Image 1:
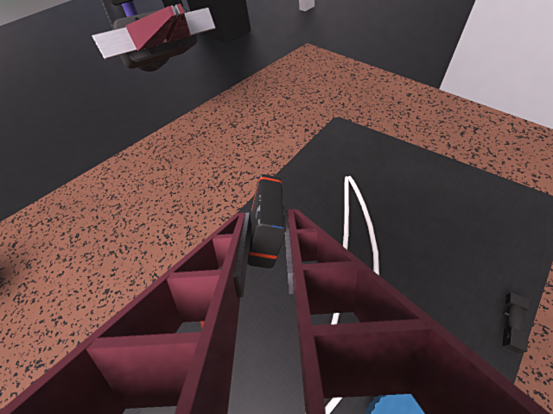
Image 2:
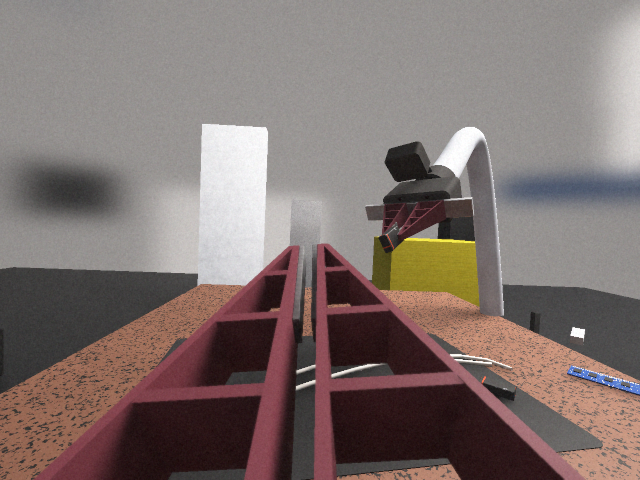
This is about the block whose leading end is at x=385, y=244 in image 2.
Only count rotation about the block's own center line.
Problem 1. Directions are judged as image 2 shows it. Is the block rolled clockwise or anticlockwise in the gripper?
anticlockwise
